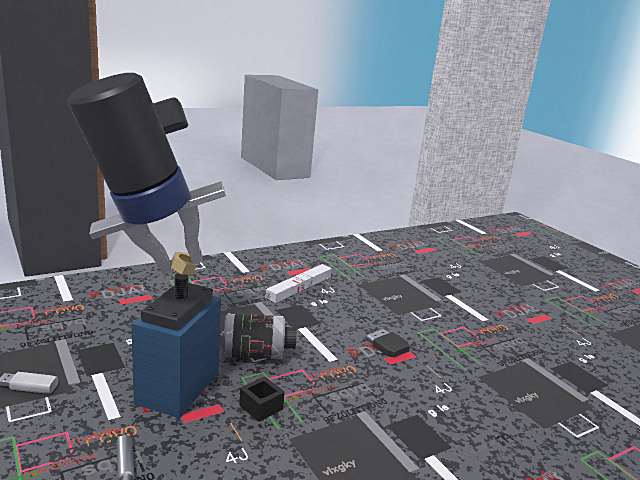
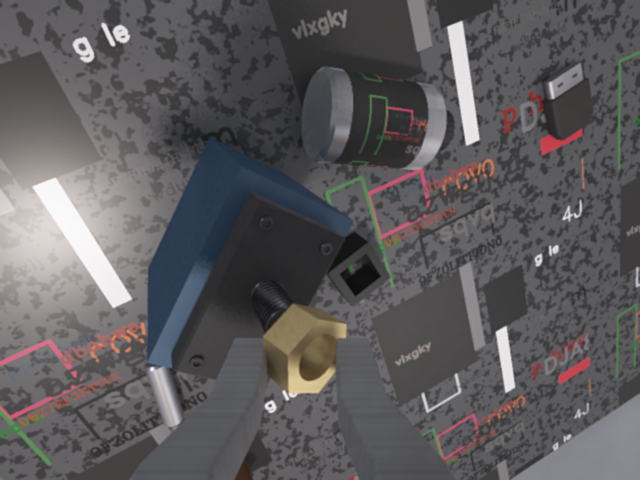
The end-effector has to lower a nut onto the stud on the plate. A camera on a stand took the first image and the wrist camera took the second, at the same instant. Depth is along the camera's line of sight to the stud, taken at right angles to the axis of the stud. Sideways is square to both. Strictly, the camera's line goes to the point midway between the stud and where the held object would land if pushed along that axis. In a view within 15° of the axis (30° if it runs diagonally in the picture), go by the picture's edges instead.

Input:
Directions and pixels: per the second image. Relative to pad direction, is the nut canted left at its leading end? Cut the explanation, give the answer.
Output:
Yes
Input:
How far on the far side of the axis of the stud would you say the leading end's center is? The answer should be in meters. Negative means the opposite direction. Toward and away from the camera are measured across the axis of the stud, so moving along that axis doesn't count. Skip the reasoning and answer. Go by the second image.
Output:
-0.0002
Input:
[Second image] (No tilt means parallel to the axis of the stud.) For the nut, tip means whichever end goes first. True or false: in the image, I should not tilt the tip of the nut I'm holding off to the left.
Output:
True
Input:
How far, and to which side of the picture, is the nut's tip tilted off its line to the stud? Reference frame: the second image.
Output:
19° to the left
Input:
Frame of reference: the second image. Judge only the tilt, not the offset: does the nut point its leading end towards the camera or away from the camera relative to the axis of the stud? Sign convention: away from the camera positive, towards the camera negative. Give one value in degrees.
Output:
-10
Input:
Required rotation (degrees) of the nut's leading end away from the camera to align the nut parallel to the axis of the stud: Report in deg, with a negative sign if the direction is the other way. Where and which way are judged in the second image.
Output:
+10
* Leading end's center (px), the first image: (181, 268)
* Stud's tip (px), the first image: (181, 275)
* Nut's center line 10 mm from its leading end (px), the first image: (186, 258)
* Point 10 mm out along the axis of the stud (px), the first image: (181, 265)
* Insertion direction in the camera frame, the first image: [-0.09, 0.92, 0.38]
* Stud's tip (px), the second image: (285, 326)
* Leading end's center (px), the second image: (292, 339)
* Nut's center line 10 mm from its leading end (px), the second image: (318, 357)
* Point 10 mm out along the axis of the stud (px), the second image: (296, 346)
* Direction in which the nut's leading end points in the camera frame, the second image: [-0.67, -0.28, 0.68]
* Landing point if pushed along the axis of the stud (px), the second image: (285, 326)
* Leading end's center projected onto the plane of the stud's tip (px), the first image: (181, 275)
